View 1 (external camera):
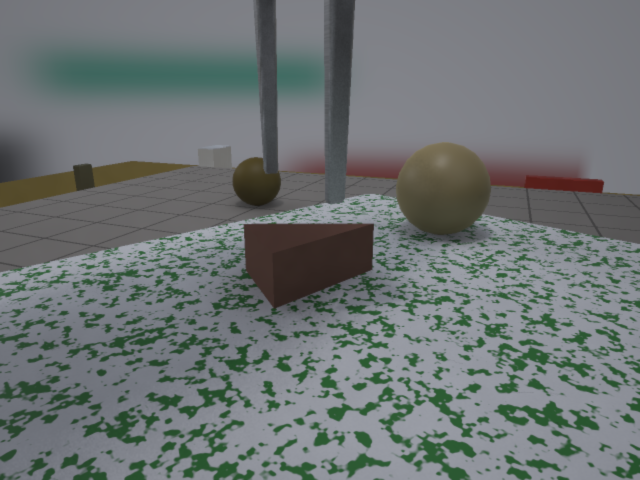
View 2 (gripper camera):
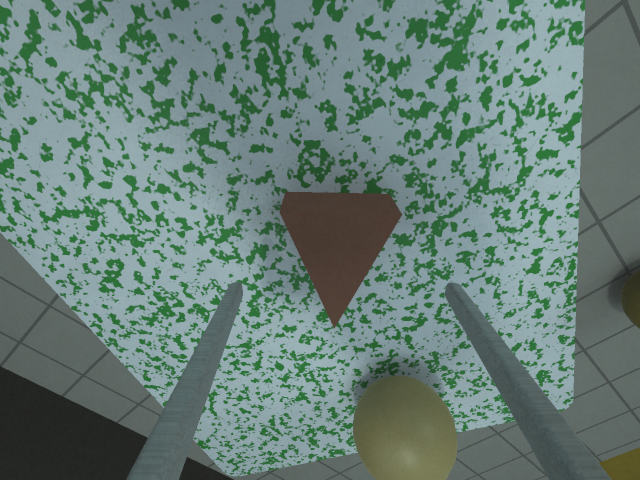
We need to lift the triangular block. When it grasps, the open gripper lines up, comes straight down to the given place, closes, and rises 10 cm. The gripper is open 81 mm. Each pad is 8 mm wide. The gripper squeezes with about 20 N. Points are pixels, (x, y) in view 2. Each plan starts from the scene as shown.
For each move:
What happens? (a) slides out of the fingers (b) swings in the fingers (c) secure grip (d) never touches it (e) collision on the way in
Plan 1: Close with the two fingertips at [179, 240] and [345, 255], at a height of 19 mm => e
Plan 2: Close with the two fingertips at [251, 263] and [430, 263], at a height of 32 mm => d
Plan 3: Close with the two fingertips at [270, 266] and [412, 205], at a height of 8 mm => c
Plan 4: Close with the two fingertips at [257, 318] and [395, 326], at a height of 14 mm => d
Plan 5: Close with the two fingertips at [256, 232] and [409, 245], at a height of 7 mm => c
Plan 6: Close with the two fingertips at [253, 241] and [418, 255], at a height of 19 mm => c
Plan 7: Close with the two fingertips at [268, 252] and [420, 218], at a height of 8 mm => c
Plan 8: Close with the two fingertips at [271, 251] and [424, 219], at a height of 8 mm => c
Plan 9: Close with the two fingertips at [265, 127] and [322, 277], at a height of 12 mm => e
